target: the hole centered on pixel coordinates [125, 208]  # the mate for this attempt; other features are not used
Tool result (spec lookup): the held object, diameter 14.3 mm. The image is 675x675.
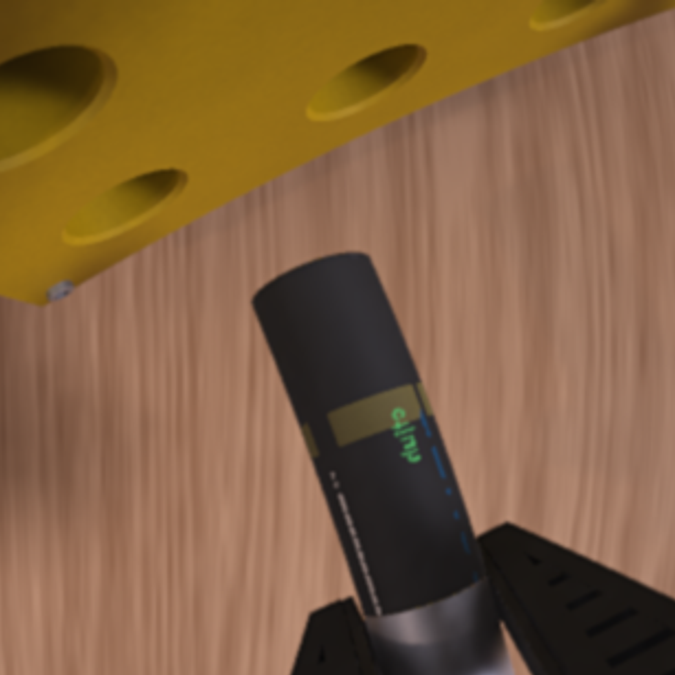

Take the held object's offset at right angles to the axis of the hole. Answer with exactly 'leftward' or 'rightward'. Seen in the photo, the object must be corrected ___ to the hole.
leftward

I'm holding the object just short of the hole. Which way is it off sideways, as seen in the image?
Right.

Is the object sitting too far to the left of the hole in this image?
No

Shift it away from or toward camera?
Away

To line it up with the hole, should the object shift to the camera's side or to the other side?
the other side

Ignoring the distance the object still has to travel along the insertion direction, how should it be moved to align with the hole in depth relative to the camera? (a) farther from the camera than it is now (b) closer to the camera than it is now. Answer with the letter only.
a

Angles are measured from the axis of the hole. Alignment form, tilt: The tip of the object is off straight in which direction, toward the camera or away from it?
The tip is off straight by 7° away from the camera.

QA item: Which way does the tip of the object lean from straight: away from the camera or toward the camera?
The tip leans 7° away from the camera.

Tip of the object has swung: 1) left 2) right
2
